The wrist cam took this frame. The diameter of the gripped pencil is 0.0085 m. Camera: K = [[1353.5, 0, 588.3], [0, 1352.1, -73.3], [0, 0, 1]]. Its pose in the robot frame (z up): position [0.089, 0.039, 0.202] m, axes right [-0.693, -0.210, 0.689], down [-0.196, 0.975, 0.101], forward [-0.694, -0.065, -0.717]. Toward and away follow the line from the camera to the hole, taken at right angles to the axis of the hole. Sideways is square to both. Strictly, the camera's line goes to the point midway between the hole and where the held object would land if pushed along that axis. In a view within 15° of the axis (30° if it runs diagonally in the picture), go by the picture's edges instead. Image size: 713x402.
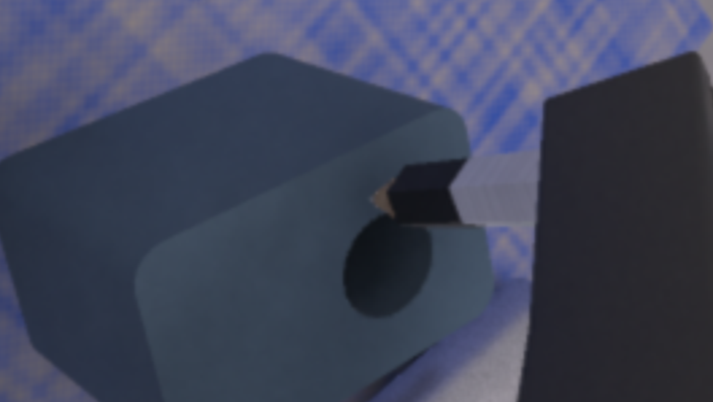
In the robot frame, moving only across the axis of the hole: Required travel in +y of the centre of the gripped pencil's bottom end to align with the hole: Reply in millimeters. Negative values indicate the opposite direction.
9.9
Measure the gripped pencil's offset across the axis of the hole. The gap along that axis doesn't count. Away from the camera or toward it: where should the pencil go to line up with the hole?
Away from it
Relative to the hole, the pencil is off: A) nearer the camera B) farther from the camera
A
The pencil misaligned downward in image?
No
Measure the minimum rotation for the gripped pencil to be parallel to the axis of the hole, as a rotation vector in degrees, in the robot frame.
[-14, -17, 0]
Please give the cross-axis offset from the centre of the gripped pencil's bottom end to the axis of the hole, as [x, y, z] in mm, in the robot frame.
[-8.6, 9.9, 0.0]
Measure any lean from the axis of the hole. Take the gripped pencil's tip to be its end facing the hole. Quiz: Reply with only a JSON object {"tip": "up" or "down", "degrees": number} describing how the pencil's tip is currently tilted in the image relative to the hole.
{"tip": "down", "degrees": 8}
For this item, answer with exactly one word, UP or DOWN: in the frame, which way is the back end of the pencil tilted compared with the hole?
UP
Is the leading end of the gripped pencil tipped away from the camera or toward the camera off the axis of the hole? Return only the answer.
away
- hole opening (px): (389, 264)
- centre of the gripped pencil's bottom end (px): (372, 199)
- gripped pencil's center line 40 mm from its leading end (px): (500, 191)
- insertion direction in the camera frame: [-0.69, -0.10, 0.72]
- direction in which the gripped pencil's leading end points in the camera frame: [-0.49, 0.19, 0.85]
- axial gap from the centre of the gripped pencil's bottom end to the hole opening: 3.8 mm
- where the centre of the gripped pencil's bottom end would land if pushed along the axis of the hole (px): (356, 192)
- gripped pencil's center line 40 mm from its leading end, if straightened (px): (571, 284)
